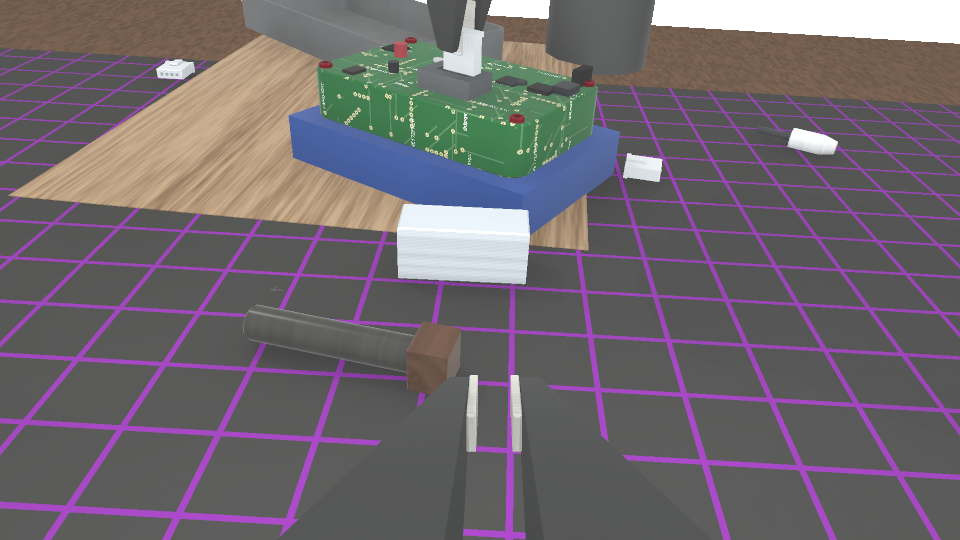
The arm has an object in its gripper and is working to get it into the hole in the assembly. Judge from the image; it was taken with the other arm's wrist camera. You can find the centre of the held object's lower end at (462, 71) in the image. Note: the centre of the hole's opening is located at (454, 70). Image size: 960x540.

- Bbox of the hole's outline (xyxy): [435, 65, 474, 76]
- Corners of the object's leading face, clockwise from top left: (443, 69), (451, 66), (481, 73), (473, 77)
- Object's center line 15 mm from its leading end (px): (462, 34)
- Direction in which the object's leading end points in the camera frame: [-0.03, 0.83, 0.56]
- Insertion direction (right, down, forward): [-0.05, 0.84, 0.53]
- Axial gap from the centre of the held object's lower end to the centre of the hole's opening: 0.3 mm
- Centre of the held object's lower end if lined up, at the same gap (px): (455, 70)
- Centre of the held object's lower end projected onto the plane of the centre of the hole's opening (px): (462, 72)
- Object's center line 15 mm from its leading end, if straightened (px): (463, 34)
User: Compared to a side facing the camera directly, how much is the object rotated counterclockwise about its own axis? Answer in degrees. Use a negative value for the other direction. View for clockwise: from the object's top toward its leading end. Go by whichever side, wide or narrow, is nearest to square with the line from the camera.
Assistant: -35.3
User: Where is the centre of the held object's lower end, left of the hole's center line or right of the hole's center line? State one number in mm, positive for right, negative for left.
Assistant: 3.0
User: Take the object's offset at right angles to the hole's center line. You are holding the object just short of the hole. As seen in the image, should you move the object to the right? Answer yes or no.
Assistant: No
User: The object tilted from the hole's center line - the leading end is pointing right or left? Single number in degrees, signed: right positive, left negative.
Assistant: 1.2
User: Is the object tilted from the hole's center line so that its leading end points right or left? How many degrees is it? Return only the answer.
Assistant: Right, 1.2 degrees
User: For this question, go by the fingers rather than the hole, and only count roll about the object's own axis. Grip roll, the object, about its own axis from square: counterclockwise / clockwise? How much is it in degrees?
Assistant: Counterclockwise, 0.8 degrees
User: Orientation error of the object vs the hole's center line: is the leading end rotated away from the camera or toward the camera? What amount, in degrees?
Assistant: Away, 1.9 degrees
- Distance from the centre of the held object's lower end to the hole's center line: 3.3 mm
